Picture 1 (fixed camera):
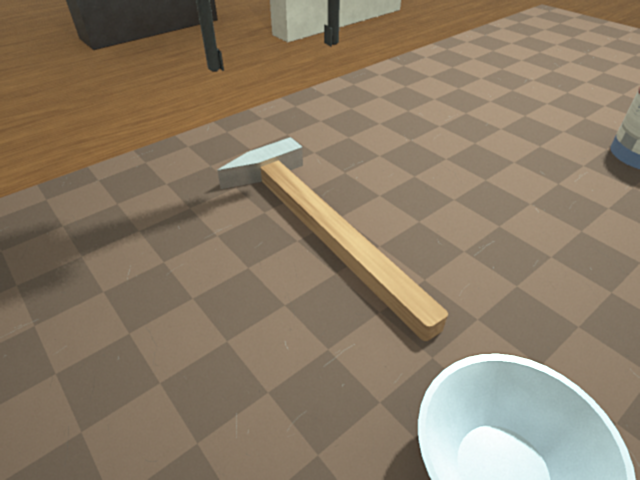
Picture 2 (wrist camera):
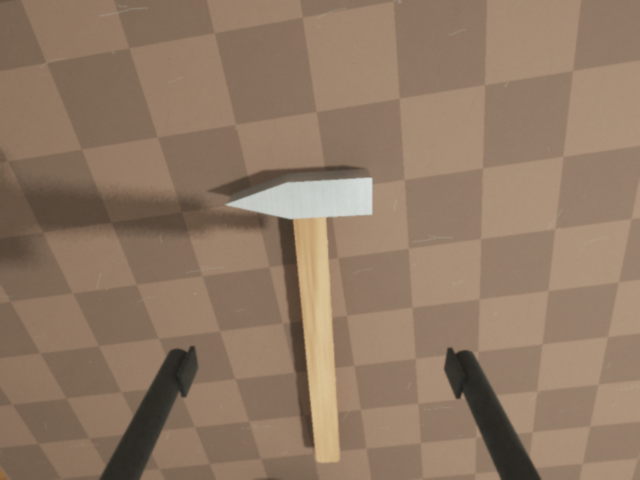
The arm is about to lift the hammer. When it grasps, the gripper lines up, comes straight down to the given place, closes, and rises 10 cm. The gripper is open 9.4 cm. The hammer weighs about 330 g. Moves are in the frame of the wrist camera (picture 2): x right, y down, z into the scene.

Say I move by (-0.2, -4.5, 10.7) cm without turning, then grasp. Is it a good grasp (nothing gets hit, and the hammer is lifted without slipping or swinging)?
Yes.
